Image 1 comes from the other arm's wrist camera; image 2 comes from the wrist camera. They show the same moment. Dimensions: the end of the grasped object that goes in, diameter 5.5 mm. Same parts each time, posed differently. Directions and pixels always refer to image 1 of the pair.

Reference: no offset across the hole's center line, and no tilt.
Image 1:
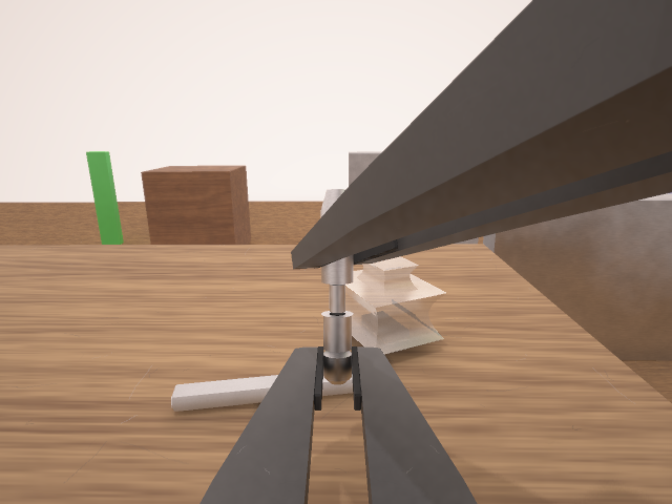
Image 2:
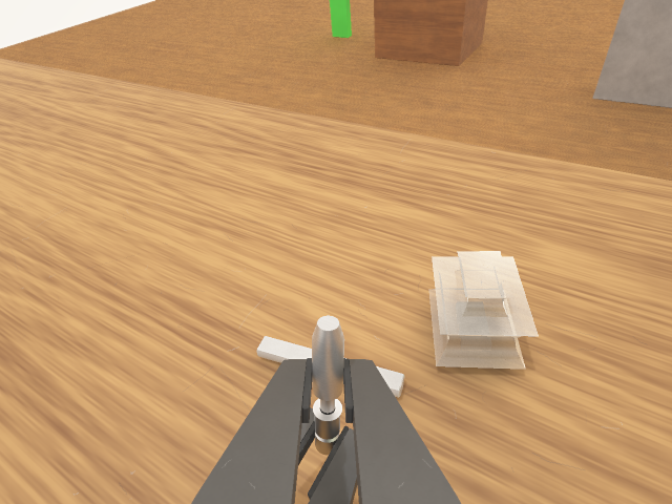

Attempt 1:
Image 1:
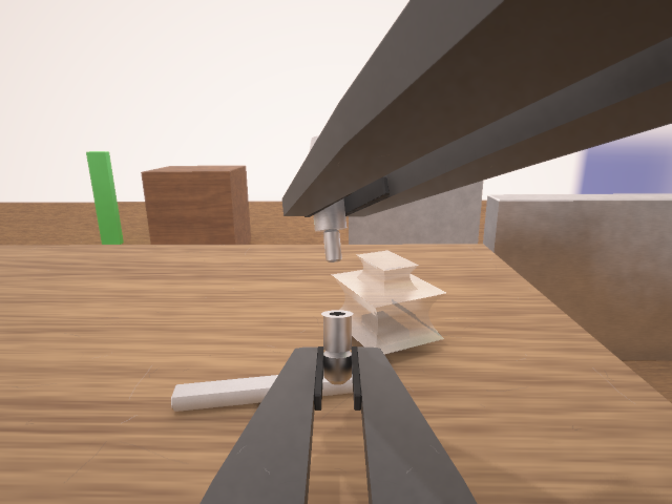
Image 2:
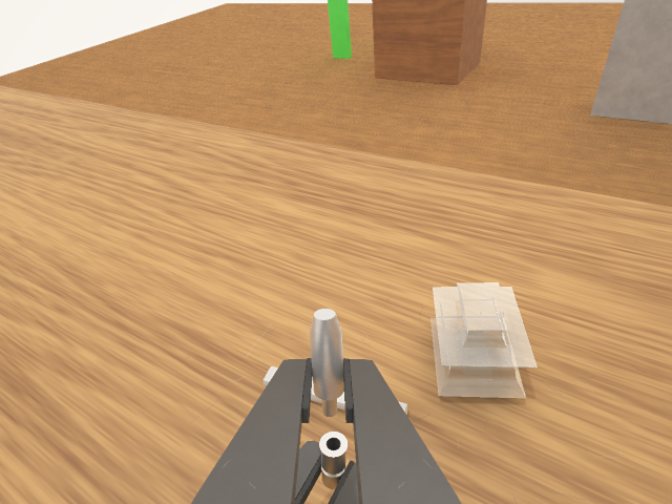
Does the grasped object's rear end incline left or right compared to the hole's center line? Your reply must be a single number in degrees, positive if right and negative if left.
-6

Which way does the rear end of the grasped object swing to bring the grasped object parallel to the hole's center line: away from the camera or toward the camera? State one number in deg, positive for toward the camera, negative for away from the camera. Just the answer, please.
5
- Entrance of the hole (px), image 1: [337, 313]

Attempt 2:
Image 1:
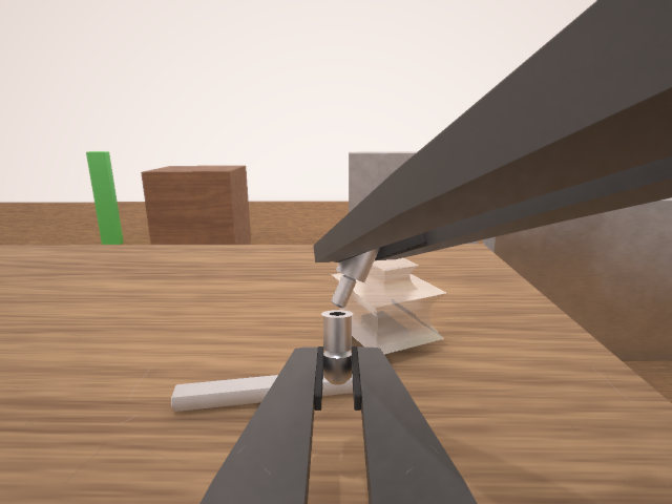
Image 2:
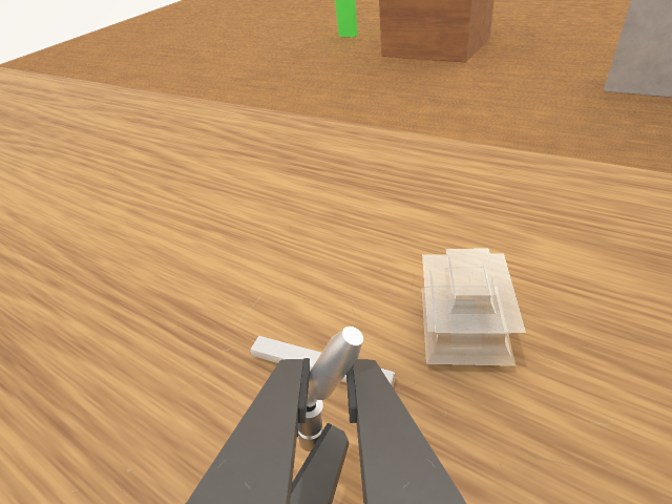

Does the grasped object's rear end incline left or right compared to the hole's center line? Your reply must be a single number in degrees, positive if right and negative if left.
24

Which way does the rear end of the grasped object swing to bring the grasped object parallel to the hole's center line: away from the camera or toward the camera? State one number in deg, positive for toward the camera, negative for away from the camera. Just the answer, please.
6
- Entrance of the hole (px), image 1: [337, 313]

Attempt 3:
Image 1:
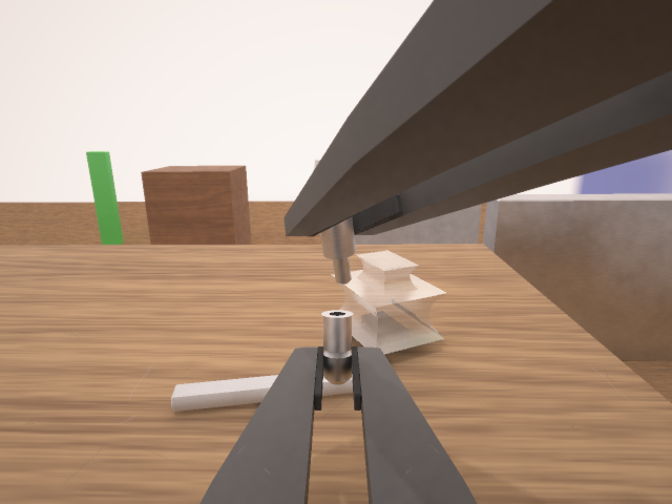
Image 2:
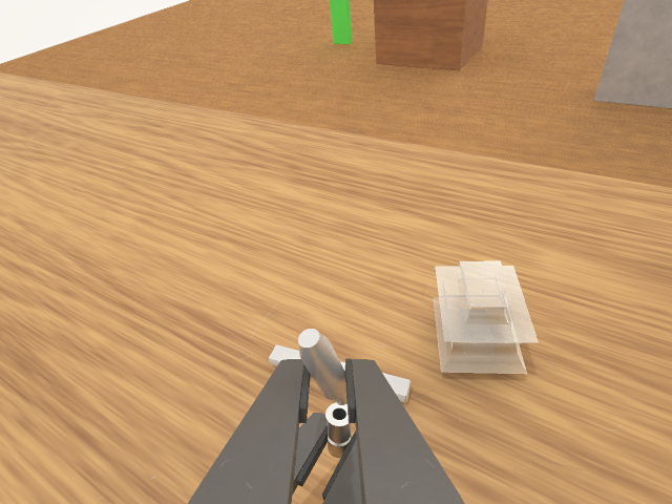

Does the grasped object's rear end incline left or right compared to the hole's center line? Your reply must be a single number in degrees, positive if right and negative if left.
-7

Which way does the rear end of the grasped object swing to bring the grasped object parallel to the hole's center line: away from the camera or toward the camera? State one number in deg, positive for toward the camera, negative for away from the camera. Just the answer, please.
-18
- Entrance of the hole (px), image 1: [337, 313]

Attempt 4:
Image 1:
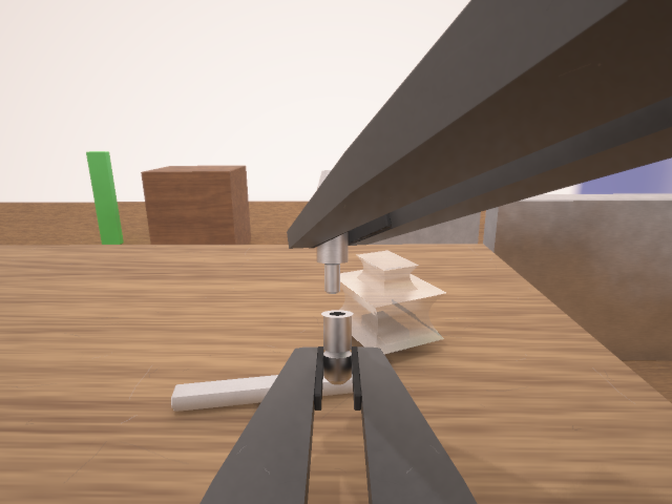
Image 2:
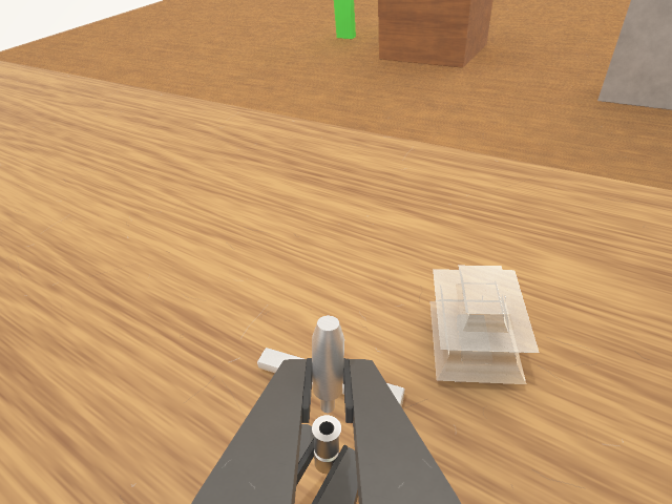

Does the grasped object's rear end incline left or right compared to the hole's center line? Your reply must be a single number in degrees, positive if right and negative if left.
0

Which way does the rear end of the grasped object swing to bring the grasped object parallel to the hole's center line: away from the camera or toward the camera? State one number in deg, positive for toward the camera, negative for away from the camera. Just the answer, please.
0
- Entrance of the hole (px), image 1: [337, 313]

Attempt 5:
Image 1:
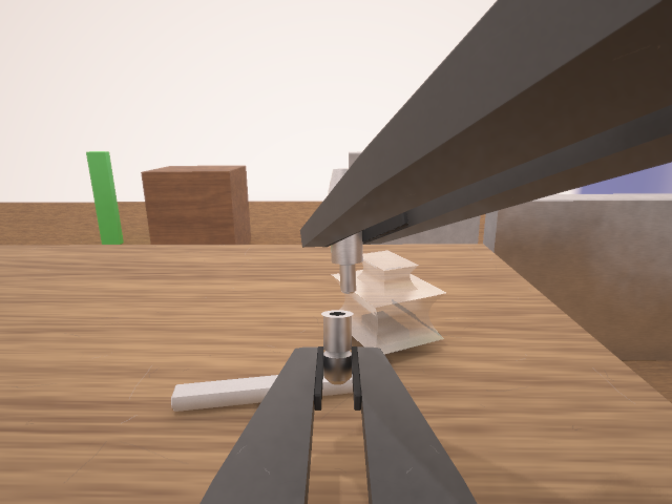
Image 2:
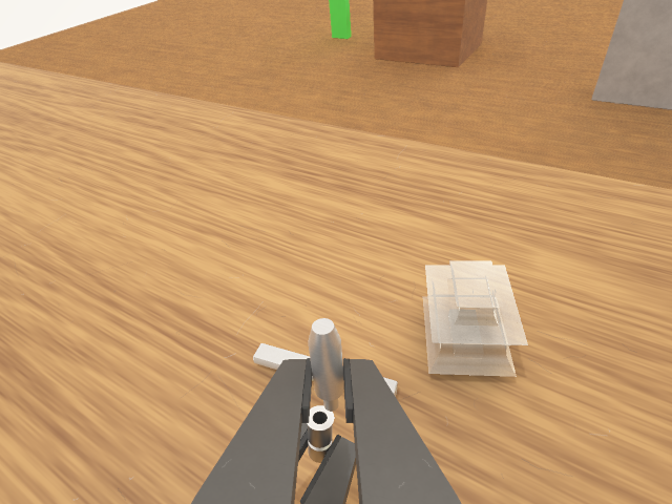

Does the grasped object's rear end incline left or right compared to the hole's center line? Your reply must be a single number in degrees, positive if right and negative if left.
-2

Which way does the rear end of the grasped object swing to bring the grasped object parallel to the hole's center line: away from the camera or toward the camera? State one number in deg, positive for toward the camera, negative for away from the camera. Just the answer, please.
-5
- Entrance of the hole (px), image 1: [337, 313]
